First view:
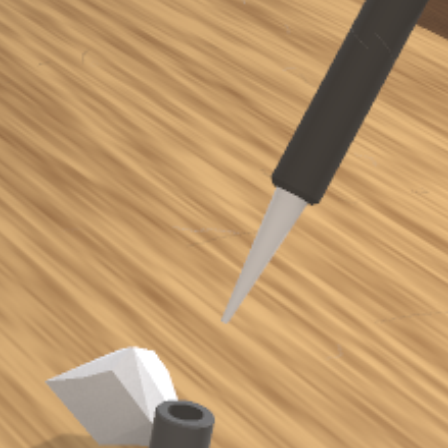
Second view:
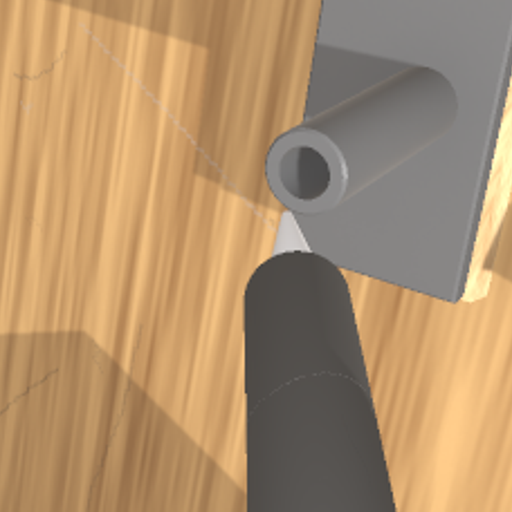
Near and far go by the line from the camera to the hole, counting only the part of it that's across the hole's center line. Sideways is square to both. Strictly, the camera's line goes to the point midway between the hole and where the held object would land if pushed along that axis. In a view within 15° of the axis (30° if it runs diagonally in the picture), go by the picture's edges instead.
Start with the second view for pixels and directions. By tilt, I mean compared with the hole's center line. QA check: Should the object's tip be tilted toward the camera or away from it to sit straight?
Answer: The tip should be tilted 23° toward the camera.

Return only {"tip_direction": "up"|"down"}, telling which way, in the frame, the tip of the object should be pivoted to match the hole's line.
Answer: {"tip_direction": "down"}

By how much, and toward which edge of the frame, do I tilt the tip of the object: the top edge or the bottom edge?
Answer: 15° toward the bottom edge

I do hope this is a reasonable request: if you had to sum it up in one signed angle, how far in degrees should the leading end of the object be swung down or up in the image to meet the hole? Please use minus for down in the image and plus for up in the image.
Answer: -15°

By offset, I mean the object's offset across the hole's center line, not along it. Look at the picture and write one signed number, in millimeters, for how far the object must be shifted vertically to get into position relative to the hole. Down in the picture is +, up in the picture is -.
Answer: -3 mm

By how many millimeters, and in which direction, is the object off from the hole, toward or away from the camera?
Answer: 5 mm toward the camera
